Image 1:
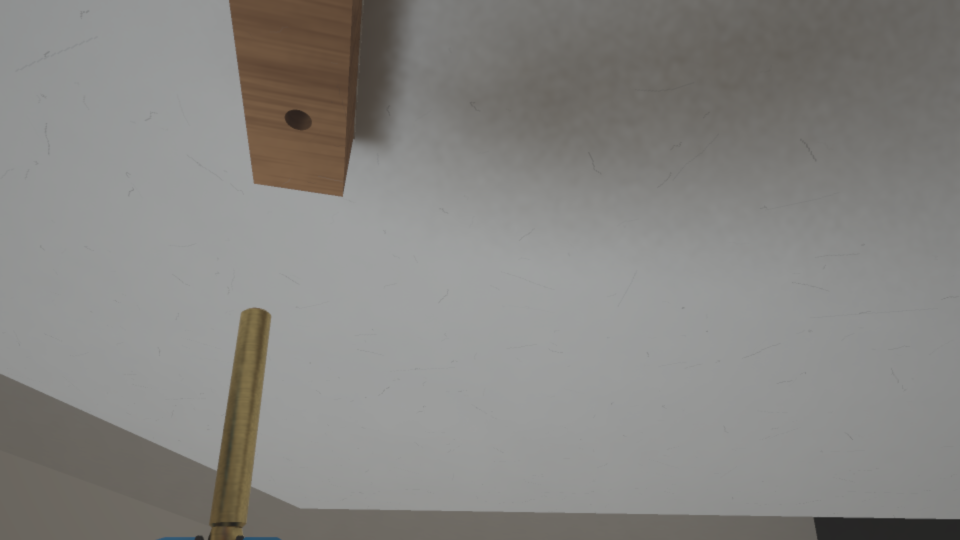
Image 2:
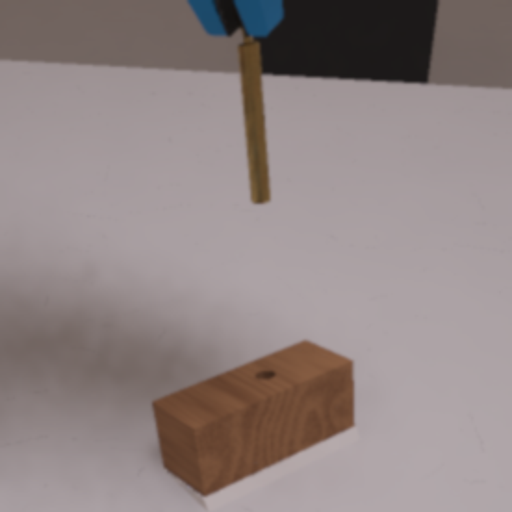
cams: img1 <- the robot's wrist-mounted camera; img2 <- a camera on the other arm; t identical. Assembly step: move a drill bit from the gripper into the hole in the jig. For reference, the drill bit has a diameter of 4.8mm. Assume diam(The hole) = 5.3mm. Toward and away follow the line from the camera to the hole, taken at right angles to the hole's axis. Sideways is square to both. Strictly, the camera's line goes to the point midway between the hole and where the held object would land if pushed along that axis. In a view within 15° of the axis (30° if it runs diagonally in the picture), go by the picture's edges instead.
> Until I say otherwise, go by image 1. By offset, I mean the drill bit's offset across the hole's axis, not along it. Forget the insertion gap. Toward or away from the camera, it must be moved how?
Toward the camera
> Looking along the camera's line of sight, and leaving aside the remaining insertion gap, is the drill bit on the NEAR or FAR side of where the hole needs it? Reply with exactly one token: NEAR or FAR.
FAR
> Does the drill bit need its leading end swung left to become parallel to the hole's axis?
no
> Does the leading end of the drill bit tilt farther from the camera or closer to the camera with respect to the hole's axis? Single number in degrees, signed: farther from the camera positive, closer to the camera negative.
-3
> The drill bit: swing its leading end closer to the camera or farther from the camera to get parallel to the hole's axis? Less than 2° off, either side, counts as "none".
farther
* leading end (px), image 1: (256, 312)
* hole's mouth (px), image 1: (298, 120)
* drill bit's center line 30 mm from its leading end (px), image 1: (230, 508)
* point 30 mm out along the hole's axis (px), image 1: (266, 238)
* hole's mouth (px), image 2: (265, 375)
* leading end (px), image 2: (261, 202)
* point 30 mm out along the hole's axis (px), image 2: (255, 261)
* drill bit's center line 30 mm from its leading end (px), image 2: (249, 55)
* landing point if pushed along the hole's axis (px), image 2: (274, 369)
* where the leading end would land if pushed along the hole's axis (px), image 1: (302, 134)
